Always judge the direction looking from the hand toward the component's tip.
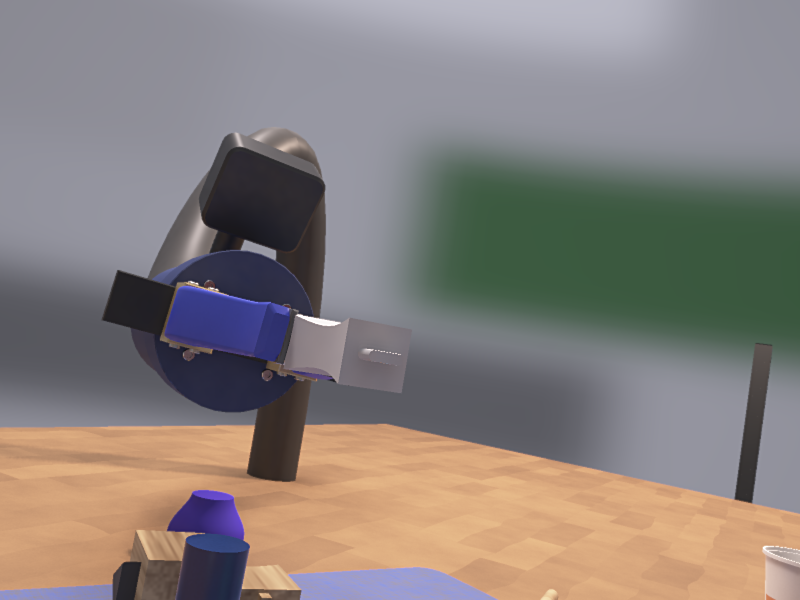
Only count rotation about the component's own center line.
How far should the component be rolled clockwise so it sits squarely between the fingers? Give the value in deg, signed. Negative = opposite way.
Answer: -6
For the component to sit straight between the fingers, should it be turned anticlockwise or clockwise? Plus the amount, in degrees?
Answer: 6° anticlockwise
